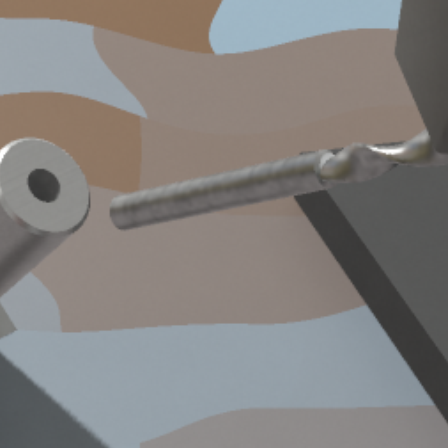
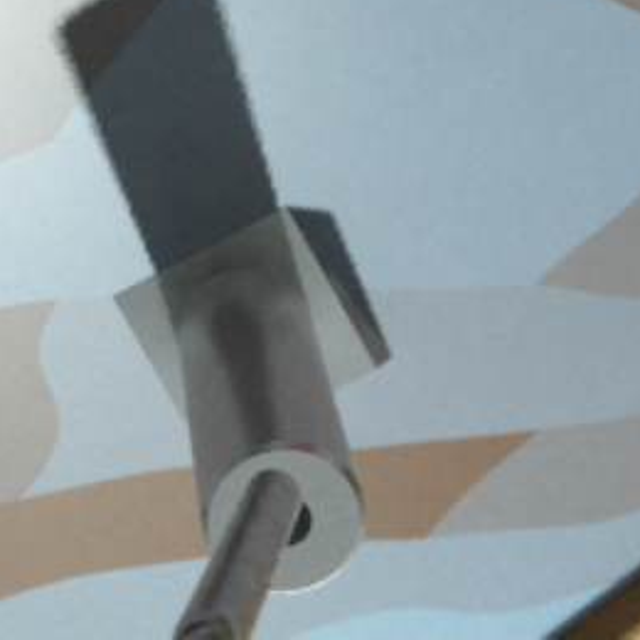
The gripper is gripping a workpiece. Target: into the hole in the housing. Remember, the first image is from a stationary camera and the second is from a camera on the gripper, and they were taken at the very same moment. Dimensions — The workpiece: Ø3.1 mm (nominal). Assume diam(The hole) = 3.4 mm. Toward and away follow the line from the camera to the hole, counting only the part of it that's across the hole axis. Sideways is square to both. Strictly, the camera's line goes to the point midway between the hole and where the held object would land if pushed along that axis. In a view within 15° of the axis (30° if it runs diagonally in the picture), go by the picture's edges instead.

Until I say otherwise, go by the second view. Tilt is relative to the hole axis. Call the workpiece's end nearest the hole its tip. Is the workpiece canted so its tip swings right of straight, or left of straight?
Right
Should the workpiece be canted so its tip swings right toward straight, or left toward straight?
Left
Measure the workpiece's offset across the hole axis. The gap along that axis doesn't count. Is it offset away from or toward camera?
Toward
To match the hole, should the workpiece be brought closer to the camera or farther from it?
Farther
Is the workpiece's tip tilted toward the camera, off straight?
No.
